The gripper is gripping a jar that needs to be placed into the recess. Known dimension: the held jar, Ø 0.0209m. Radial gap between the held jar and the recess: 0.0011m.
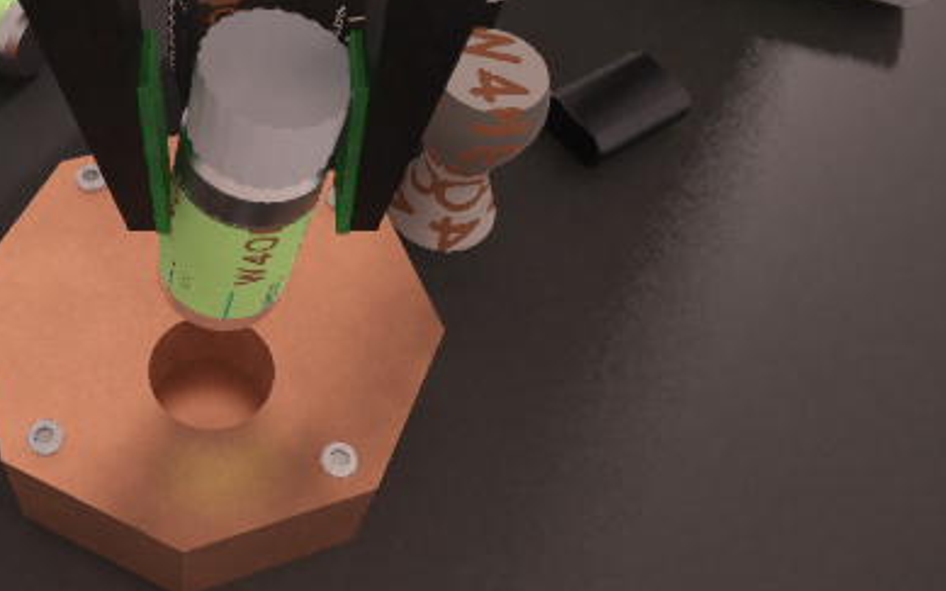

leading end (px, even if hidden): (218, 280)
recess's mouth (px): (211, 370)
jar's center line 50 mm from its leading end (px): (276, 72)
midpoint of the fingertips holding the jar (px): (252, 208)
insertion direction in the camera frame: [-0.06, 0.54, 0.84]
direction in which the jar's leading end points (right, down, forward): [-0.17, 0.53, 0.83]
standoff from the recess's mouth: 24 mm
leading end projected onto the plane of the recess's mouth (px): (213, 347)
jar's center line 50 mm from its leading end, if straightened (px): (233, 69)
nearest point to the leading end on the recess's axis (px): (216, 304)

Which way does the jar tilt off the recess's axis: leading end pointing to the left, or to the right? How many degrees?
left, 6.1°

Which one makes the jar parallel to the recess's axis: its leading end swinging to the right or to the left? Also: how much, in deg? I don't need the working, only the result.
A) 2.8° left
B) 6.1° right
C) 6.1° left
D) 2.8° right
B

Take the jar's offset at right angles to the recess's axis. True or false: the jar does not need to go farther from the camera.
True

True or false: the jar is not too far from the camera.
False
